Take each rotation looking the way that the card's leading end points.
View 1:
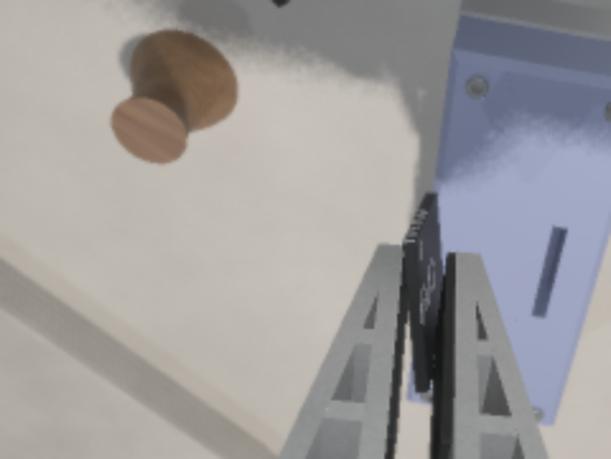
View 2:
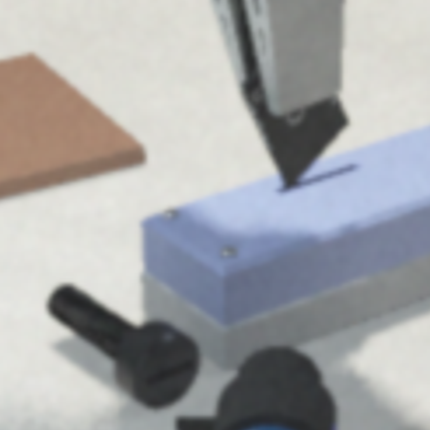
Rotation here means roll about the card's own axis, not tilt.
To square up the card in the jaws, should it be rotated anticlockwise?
no
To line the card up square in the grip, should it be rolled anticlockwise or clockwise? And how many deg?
clockwise, 11 degrees
